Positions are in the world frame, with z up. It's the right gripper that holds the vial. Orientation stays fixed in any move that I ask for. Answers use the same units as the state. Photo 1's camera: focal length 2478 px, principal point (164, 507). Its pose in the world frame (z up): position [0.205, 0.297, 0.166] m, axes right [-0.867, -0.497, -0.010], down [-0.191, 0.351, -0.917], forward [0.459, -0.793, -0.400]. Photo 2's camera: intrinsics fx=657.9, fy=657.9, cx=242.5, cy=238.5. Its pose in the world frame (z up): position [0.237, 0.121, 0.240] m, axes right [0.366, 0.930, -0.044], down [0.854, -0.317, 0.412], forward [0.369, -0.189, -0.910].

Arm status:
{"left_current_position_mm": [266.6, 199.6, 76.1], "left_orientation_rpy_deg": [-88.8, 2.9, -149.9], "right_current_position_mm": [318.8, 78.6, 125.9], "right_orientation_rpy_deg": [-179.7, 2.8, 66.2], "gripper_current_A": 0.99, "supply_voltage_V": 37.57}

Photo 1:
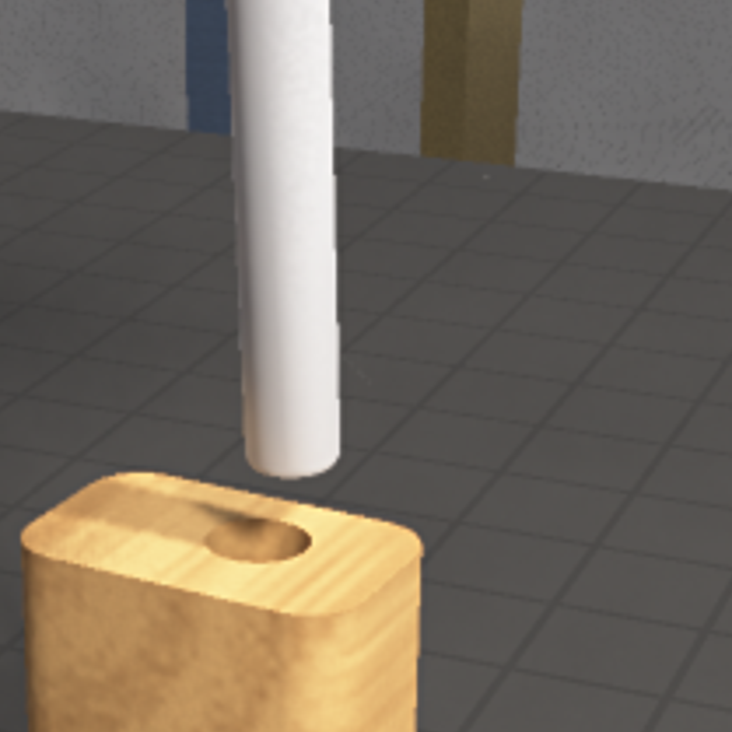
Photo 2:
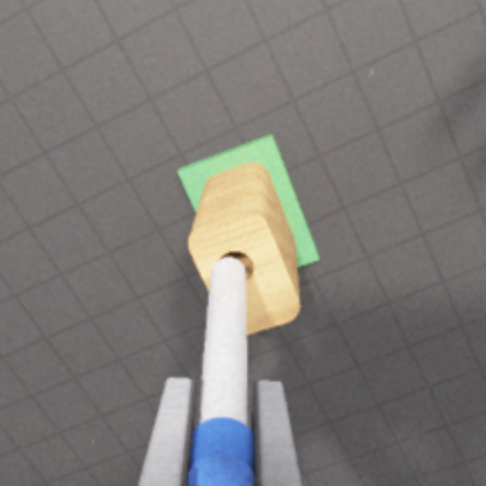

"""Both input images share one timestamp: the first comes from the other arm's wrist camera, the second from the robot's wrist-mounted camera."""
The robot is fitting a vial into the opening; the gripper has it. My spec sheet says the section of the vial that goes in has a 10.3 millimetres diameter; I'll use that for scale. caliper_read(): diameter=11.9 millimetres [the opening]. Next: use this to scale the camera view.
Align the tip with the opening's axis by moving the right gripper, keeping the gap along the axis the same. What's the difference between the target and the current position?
[4.1, 0.1, 0.0]

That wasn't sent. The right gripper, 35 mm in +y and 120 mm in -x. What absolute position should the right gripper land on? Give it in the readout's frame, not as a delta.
[198.8, 113.6, 125.9]
